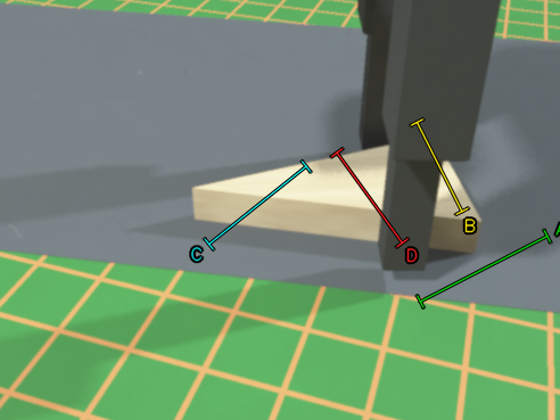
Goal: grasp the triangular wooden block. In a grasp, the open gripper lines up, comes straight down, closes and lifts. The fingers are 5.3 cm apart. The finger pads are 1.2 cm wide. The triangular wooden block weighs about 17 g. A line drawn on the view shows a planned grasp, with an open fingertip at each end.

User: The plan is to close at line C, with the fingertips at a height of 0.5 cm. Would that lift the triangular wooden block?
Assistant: Yes
